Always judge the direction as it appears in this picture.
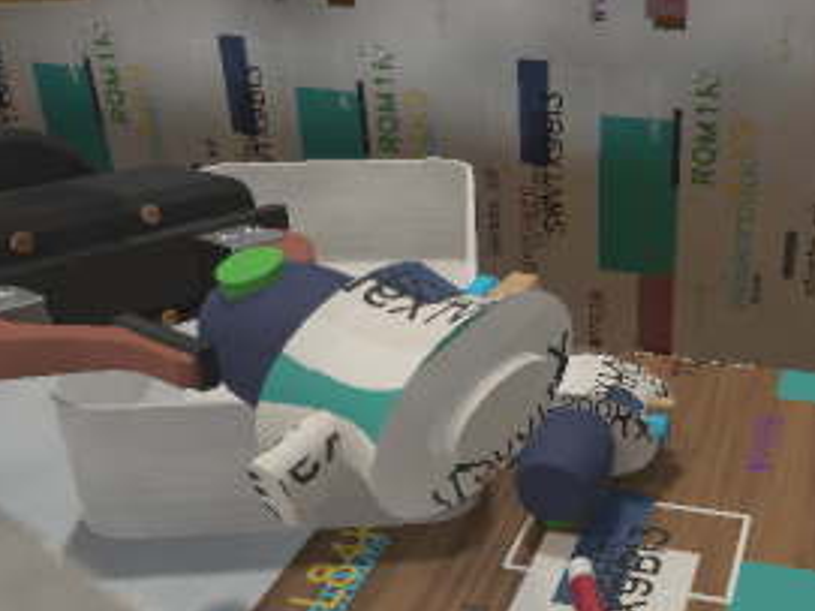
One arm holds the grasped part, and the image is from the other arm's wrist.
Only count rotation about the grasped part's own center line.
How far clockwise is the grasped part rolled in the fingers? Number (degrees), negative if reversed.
-17

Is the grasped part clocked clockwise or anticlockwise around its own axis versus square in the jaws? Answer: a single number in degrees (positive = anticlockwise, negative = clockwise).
17
